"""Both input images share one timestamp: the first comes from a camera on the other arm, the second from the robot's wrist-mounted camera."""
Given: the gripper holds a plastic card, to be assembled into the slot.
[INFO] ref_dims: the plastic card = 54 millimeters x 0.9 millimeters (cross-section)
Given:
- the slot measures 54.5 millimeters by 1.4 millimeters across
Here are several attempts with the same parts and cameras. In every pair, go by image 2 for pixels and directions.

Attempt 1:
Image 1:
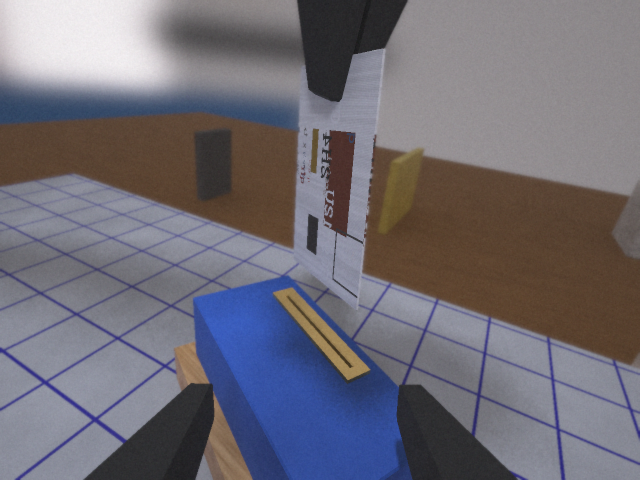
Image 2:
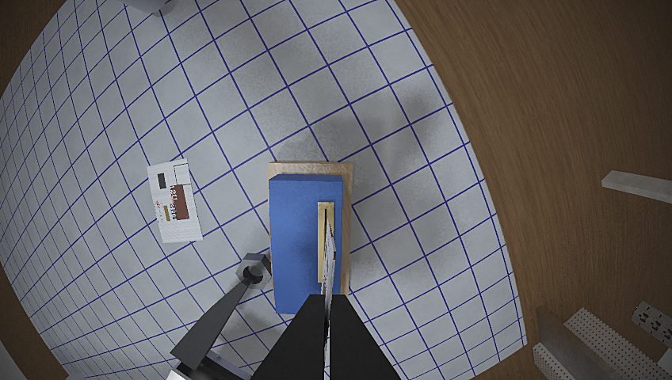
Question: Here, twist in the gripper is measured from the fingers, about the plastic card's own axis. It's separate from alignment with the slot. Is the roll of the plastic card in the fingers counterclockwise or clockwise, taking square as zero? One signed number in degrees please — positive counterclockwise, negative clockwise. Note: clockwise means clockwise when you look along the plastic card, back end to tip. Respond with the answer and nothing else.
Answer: -4
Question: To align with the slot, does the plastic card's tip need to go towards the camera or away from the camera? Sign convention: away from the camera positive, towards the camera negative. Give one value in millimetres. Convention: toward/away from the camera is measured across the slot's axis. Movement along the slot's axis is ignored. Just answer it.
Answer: 0.0
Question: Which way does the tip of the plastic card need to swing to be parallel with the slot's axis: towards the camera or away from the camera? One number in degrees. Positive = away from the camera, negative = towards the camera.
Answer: -7
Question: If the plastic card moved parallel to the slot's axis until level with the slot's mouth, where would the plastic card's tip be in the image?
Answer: (325,244)

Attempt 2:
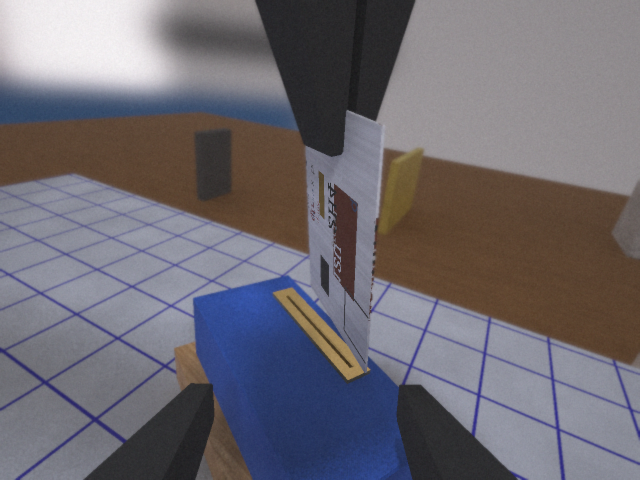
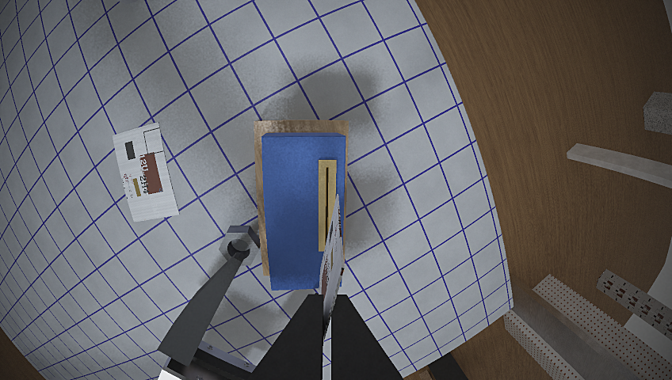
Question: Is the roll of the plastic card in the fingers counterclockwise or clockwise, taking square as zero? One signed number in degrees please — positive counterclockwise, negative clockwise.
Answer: -11
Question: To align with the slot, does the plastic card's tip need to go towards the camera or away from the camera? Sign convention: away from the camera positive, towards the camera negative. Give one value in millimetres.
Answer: -12.4
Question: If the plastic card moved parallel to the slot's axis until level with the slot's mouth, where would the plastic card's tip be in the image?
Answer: (326,226)

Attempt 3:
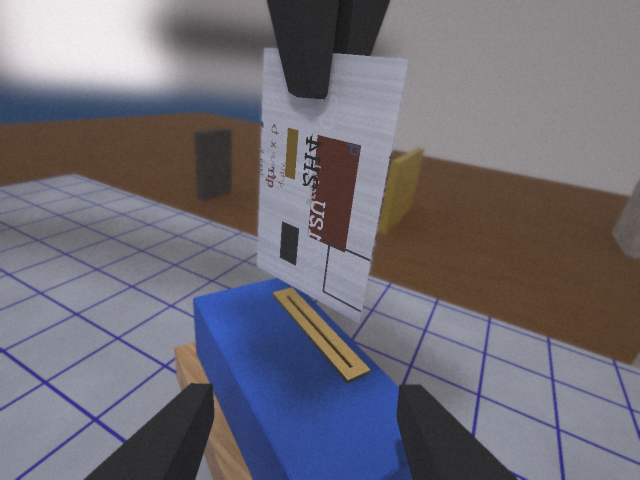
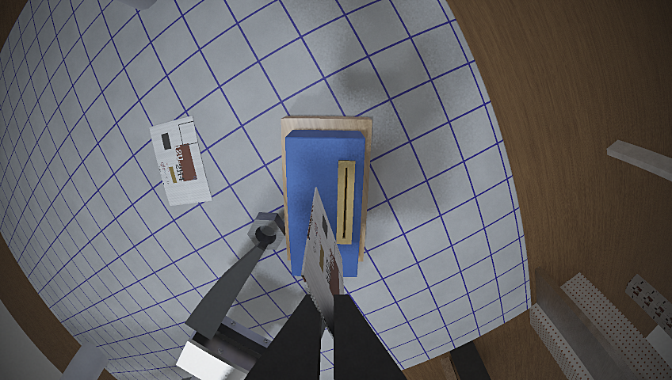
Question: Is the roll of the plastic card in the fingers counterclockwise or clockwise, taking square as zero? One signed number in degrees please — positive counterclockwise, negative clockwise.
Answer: +18
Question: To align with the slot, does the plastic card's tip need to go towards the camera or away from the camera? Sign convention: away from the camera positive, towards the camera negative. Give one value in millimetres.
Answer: -3.1
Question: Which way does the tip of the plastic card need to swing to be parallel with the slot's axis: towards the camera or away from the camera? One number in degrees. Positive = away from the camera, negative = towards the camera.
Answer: 0
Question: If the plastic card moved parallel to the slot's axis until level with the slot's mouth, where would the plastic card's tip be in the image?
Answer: (329,209)

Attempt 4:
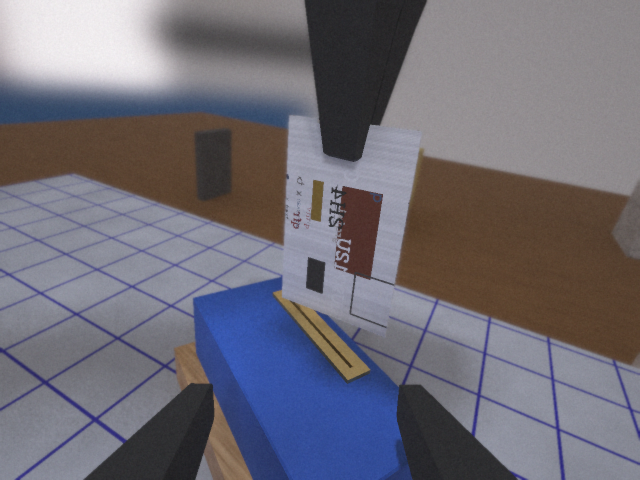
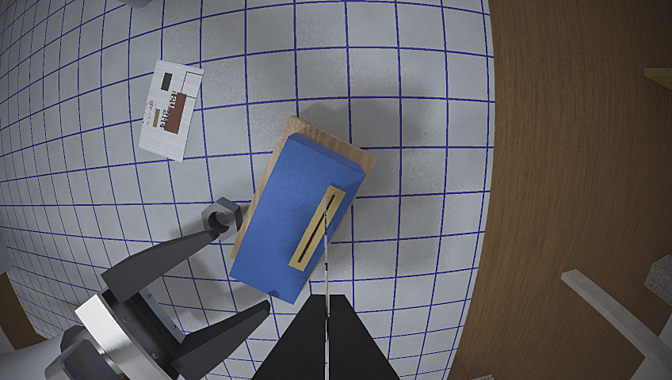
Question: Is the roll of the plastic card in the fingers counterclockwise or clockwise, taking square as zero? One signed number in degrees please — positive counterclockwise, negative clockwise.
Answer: +1
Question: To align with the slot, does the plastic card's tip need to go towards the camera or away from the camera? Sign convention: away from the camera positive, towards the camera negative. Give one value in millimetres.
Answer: -2.8
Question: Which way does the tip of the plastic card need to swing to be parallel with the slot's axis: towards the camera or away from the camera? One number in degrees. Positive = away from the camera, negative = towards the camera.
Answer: -3
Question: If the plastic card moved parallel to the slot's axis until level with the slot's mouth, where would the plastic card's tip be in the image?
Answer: (326,235)
